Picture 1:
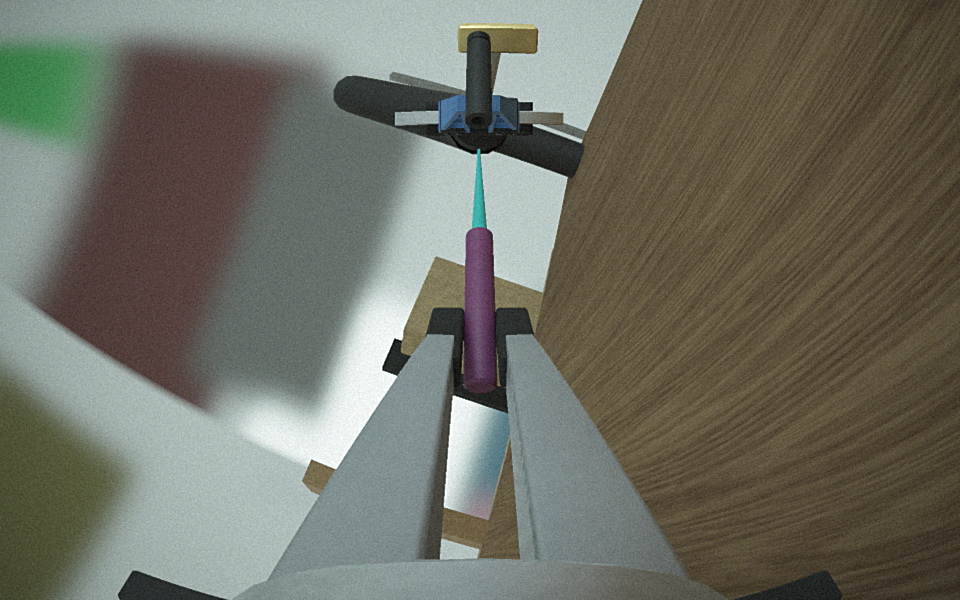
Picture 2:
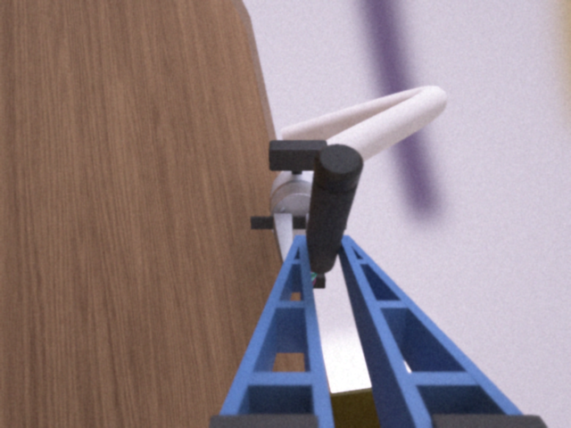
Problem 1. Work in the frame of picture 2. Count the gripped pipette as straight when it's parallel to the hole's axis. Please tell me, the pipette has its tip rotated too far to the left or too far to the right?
Too far to the right.

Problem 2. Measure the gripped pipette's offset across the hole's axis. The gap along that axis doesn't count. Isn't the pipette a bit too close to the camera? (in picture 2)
No

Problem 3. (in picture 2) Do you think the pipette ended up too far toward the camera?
No

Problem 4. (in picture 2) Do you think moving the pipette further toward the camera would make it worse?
No

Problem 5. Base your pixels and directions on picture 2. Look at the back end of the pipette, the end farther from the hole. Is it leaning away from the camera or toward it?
Away

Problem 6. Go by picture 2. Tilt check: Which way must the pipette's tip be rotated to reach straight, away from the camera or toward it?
The tip must be rotated 19° away from the camera.

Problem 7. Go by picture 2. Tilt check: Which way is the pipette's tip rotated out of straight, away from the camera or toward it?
The tip is rotated 19° toward the camera.
